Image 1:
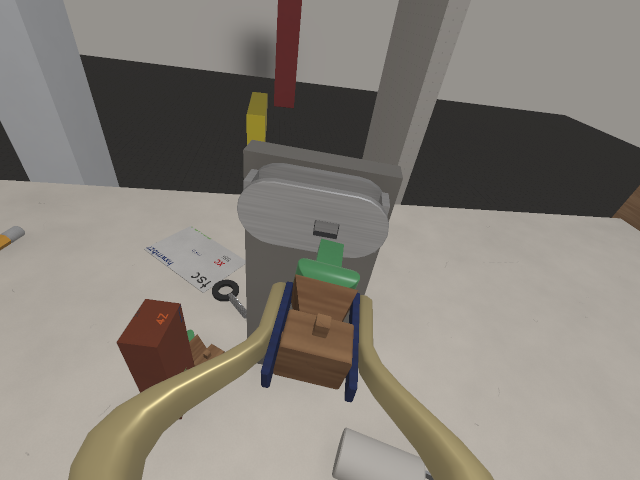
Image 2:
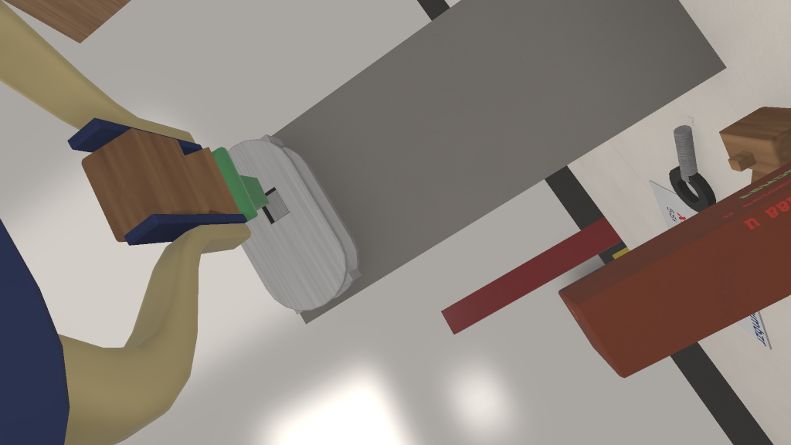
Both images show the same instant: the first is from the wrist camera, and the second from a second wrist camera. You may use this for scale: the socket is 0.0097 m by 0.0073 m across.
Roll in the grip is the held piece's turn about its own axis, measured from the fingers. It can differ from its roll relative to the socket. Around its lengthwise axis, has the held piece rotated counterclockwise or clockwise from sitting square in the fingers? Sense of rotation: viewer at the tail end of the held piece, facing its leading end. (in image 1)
Clockwise
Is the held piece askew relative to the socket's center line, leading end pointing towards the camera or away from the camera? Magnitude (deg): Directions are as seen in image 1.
Towards, 0.6 degrees
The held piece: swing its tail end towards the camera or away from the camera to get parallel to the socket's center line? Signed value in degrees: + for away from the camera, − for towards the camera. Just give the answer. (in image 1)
-0.6
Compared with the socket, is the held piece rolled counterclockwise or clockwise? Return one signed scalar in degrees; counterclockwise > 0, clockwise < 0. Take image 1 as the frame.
-5.0
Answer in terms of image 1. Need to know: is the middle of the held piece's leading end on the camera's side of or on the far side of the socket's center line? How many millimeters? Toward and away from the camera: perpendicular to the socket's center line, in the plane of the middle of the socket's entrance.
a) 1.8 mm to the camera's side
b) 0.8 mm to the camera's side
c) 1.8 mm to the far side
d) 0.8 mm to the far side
d
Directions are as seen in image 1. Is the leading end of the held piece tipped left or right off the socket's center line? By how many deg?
Right, 0.5 degrees
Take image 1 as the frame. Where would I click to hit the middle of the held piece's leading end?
[330, 247]
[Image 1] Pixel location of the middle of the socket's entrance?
[325, 229]
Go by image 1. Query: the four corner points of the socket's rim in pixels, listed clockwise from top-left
[315, 220], [339, 224], [336, 239], [313, 234]
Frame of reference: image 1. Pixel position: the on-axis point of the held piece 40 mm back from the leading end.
[315, 336]
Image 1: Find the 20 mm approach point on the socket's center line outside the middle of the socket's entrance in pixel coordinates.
[320, 262]
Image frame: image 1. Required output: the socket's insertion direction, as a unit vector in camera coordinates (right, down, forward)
[0.12, -0.60, 0.79]
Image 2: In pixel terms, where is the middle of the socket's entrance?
[272, 205]
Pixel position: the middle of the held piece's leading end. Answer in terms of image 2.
[255, 195]
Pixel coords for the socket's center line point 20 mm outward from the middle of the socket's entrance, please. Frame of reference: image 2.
[239, 204]
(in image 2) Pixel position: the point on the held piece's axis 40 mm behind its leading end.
[162, 188]
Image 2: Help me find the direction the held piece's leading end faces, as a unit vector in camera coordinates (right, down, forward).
[0.17, -0.02, 0.98]
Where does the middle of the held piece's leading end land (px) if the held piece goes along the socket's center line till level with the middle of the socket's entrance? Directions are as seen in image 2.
[270, 196]
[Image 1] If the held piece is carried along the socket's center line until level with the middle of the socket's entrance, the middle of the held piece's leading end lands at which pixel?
[332, 232]
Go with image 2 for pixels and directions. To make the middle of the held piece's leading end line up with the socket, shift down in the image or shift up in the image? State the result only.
Down
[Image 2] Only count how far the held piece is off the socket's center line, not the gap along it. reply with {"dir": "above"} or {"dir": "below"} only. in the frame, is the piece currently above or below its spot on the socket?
{"dir": "above"}
